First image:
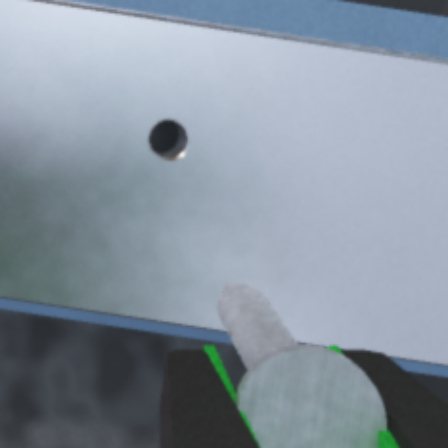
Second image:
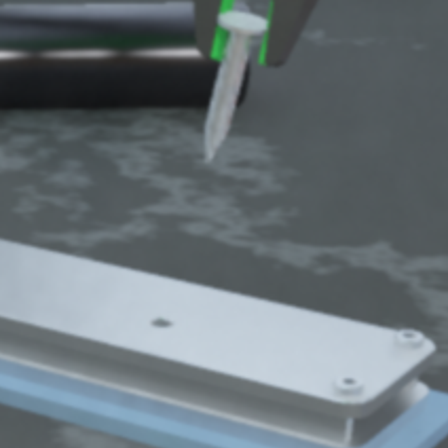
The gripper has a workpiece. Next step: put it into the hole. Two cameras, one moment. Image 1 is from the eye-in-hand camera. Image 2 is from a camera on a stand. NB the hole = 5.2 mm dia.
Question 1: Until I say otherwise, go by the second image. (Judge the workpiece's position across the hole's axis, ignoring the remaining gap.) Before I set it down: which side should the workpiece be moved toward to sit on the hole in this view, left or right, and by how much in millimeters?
Left, 7 millimeters

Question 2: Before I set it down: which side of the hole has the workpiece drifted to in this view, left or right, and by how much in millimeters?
Right, 7 millimeters

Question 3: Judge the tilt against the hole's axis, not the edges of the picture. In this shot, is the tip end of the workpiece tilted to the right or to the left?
It's tilted to the left.

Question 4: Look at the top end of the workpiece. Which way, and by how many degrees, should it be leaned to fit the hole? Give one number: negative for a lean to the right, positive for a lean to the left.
+9°

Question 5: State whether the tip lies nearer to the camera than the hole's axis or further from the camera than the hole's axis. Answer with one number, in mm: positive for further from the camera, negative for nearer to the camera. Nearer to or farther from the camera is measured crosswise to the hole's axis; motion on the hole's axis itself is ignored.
6

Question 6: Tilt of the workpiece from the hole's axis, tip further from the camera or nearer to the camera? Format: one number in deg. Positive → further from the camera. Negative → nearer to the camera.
3
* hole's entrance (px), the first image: x=169, y=139
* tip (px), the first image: x=228, y=285
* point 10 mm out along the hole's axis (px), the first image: x=194, y=155
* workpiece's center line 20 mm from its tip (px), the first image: x=275, y=362
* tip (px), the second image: x=207, y=162
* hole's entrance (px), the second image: x=161, y=322
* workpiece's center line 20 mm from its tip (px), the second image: x=231, y=72
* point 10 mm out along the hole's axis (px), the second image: x=165, y=279
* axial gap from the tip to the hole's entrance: 35 mm
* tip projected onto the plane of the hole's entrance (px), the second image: x=194, y=313
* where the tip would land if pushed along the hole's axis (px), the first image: x=134, y=199

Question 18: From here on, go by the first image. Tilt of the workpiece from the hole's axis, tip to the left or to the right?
right
